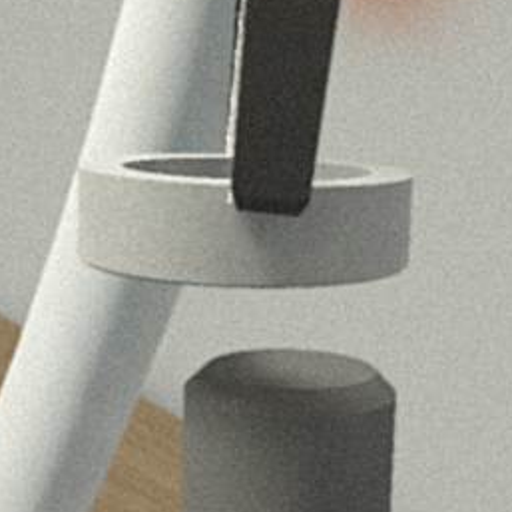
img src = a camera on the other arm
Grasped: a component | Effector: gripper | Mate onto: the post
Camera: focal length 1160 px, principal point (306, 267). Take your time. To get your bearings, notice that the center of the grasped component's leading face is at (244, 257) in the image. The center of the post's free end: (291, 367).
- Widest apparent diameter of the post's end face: 170 px
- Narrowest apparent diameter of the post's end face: 40 px
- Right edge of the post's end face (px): (376, 369)
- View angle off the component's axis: 80 degrees
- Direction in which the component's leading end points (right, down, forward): [-0.04, 0.98, 0.17]
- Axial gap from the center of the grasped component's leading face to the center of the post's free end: 10 mm
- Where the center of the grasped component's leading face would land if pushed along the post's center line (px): (241, 366)
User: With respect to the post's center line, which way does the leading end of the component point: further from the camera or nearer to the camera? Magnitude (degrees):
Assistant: Further, 1 degree
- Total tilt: 1 degree
